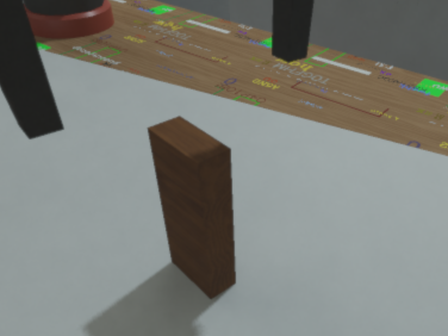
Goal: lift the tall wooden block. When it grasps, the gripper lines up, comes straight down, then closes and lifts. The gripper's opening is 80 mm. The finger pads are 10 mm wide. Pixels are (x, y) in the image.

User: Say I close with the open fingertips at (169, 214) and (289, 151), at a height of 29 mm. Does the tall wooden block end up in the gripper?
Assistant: No
